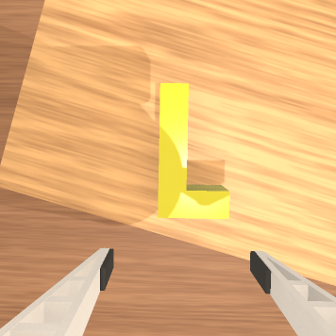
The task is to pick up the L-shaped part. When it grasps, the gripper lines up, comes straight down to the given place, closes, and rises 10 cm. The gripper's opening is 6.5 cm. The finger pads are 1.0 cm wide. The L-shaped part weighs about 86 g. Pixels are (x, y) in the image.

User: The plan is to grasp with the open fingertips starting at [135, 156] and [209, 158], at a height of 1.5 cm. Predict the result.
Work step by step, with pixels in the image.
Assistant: Way in: clear.
The fingers overlap it by 1.4 cm from their tips.
Width at the pads: 2.2 cm
Once gripped, the pads press on it head-on.
Weight: about 86 g
Center of mass: [180, 162], 0.8 cm horizontally from the middle of where it's gripped
The pads can hold that.
Answer: It's held firmly, and lifts cleanly.
